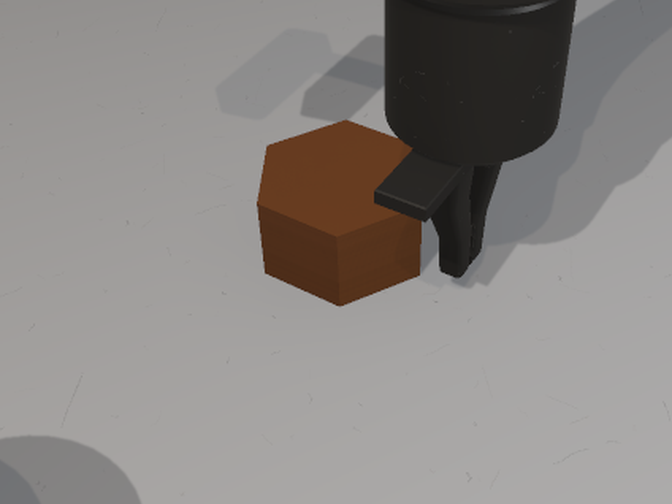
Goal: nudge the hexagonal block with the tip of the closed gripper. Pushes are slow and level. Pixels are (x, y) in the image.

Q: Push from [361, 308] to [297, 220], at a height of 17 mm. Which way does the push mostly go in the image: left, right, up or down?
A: up

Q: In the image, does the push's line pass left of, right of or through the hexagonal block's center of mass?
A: Left of it

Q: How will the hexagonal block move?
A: It slides, and turns clockwise by about 35° (seen from above).
